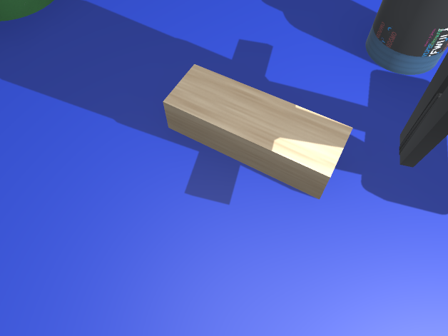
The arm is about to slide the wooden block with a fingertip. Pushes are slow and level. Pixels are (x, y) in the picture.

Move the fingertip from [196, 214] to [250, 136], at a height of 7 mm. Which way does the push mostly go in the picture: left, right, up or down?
up

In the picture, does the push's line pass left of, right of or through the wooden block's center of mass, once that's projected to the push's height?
Through it

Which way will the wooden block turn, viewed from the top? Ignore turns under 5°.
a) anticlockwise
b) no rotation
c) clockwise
b
